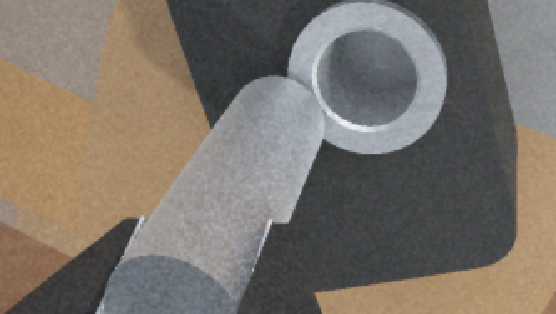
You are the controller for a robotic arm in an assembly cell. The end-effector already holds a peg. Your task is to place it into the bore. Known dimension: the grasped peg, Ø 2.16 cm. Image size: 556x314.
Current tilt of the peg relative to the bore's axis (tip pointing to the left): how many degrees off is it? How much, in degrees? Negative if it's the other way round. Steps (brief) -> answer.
Tip at [277, 121]
50 mm back along its center line: [209, 244]
If it were straight, that would be at [195, 244]
The difference has a component of 14.0 px to the right
At about 5.43 px/mm, that's 14.0 / 5.43 = 2.6 mm
Its tail end leans asin(2.6 / 50) = 3° that way, so its tip points to the left
Answer: 3
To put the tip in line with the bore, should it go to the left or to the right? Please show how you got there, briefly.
Tip at [277, 121], bore at [365, 81]
Gap along the axis ≈ 2.0 mm
Pushed straight in, it lands at [280, 118]
Its miss has a component of 89.5 px to the left
Scale that way ≈ 4.39 px/mm
Offset = 89.5 / 4.39 = 20.4 mm
Answer: Right
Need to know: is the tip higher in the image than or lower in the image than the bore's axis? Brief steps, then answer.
Tip at [277, 121], bore at [365, 81]
Gap along the axis ≈ 2.0 mm
Pushed straight in, it lands at [280, 118]
Its miss has a component of 36.7 px toward the bottom of the picture
Scale that way ≈ 4.27 px/mm
Offset = 36.7 / 4.27 = 8.6 mm
Answer: Lower
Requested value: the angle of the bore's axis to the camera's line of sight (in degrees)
23
